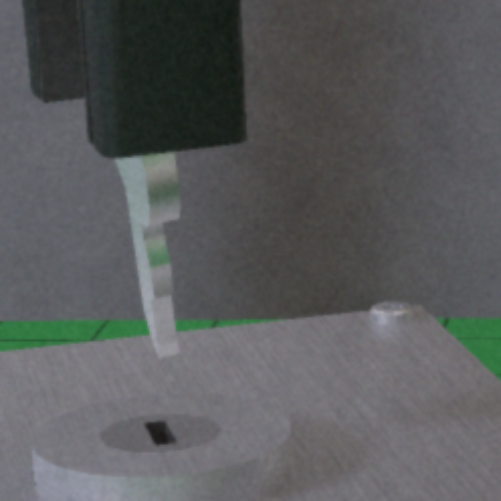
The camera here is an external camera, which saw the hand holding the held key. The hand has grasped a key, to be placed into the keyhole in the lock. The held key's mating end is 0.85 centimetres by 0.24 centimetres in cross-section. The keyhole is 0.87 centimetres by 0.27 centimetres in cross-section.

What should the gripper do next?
Swing the key's top 2.7 degrees right and 30.1 degrees away from the camera, pivoting on its tip. Roll it 3.8 degrees clockwise, as seen from its top. Shift the key 1.4 mm left. Then guide it straight in.
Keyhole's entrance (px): (160, 433)
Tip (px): (165, 348)
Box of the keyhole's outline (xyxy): [143, 421, 177, 445]
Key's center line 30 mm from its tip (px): (139, 164)
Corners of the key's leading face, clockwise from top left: (153, 344), (172, 338), (178, 353), (159, 358)
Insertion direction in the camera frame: [0.10, 0.97, 0.23]
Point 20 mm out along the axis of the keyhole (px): (148, 272)
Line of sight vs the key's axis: 43.4 degrees
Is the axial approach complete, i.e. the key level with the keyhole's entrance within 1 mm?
No
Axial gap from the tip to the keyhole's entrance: 10.4 mm
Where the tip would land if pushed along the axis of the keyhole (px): (172, 431)
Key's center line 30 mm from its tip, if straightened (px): (147, 101)
